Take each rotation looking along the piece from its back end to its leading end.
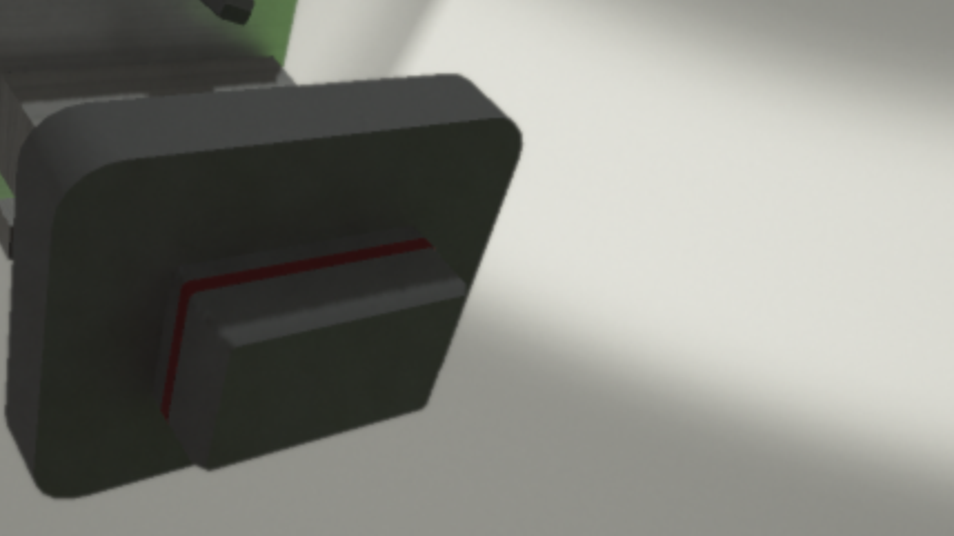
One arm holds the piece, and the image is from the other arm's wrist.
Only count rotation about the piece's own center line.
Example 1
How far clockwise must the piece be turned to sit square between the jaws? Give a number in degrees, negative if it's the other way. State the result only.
-18

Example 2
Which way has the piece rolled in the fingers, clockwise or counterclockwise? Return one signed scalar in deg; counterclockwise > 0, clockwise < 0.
-18
